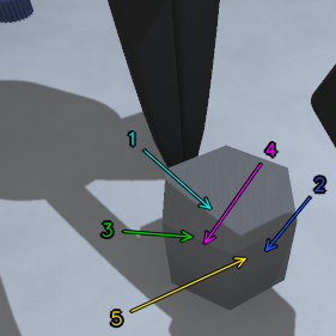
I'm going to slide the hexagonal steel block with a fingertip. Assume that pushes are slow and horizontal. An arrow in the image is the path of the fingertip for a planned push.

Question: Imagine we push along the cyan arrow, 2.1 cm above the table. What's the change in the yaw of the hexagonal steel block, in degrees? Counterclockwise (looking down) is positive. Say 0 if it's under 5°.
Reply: 0
